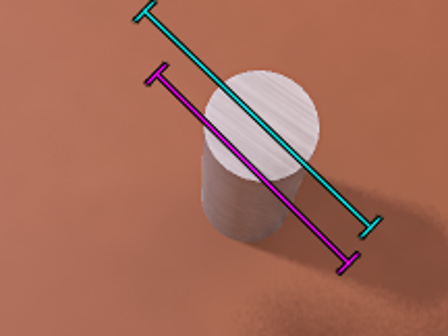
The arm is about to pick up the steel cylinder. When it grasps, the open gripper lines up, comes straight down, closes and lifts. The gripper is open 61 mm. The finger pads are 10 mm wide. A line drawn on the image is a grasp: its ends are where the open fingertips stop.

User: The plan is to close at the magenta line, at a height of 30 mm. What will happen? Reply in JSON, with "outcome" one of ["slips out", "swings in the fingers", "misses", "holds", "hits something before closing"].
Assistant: {"outcome": "holds"}
